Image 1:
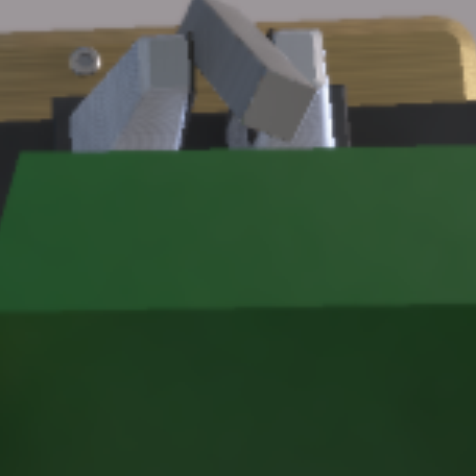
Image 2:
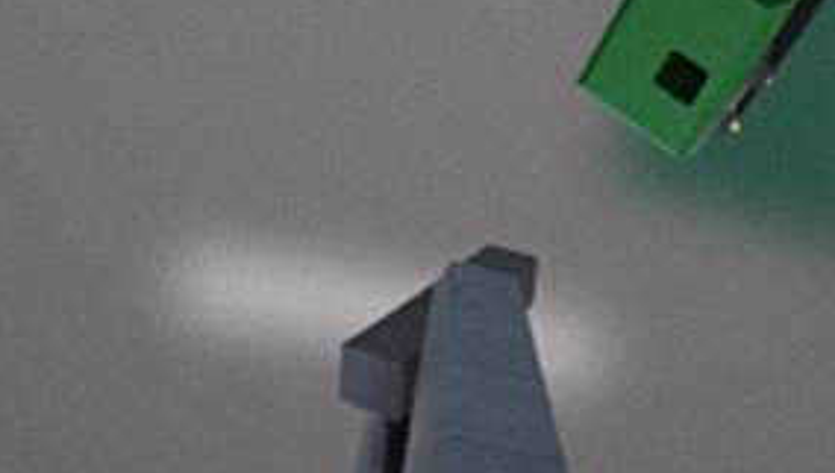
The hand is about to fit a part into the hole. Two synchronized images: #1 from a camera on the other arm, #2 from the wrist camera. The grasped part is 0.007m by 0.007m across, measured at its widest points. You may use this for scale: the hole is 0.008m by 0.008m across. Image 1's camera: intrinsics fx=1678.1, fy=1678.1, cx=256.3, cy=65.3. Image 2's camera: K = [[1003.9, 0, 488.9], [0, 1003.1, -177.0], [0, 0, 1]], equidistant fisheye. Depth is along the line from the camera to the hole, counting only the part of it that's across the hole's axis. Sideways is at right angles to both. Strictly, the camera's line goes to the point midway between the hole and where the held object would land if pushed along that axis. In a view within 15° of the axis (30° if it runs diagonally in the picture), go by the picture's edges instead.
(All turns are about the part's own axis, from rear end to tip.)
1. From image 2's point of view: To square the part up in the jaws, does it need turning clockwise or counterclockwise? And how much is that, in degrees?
27.0 degrees clockwise
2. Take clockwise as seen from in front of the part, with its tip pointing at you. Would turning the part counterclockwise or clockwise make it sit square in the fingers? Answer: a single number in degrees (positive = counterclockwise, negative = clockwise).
27.0
